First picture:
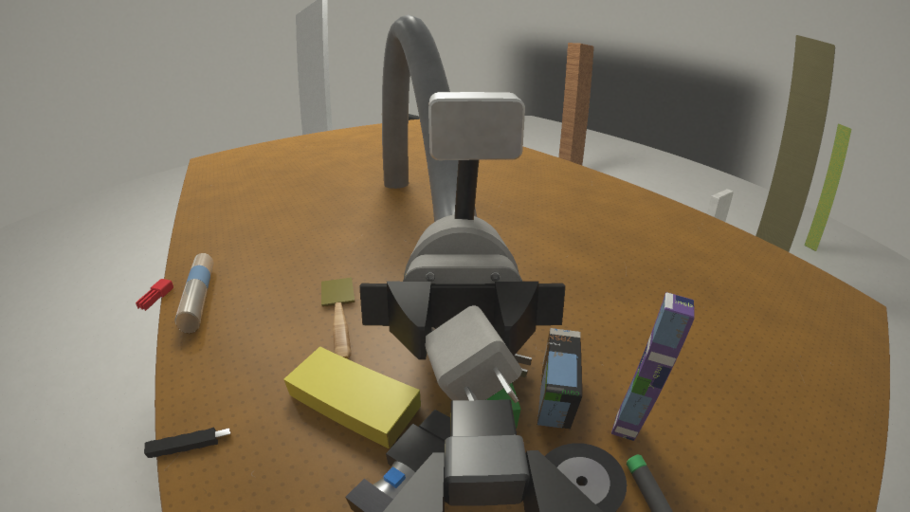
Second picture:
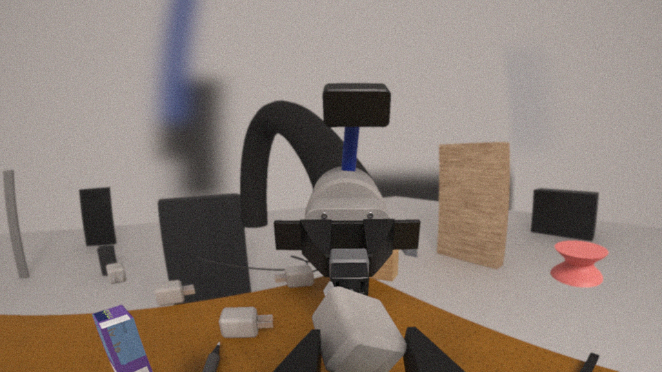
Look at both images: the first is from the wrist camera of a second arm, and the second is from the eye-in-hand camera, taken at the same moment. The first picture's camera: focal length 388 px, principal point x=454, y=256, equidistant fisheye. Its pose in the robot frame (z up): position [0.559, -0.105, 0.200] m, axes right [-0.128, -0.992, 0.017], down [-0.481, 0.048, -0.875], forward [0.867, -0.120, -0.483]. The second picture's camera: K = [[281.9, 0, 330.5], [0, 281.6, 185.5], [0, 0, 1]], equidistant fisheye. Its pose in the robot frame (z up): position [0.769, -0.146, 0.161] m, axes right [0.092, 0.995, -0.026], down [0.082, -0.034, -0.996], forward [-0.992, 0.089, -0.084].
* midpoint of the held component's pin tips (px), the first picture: x=497, y=408
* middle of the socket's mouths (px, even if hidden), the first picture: x=480, y=412
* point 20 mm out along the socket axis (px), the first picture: x=477, y=375
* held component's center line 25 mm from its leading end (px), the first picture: x=476, y=367
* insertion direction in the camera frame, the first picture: [0.00, 0.36, -0.93]
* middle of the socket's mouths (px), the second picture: x=349, y=287
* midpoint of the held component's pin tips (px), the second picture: x=338, y=289
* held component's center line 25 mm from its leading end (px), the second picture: x=351, y=321
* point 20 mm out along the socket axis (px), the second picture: x=350, y=311
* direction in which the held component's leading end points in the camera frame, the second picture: [-0.21, -0.25, 0.95]
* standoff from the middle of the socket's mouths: 2.0 mm
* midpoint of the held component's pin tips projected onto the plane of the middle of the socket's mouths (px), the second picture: x=338, y=287
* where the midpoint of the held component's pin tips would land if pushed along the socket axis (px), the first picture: x=498, y=412

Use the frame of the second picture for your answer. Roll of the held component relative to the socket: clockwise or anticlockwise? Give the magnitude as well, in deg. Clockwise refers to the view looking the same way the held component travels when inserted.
clockwise, 31.3 degrees

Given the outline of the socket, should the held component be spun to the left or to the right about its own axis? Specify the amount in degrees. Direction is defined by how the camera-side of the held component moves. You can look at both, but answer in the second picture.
left, 31.3 degrees

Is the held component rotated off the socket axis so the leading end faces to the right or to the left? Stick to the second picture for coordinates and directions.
left

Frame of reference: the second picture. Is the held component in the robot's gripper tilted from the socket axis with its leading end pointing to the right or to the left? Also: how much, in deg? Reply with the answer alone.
left, 14.3 degrees

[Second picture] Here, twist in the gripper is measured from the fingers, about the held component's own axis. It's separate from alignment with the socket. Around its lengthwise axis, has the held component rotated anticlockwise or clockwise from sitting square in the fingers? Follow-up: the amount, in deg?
clockwise, 31.5 degrees

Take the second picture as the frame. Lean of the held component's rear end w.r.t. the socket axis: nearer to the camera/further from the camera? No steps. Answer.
further

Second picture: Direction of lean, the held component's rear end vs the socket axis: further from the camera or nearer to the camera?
further

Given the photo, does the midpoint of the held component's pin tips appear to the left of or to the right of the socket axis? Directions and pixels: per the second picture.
left
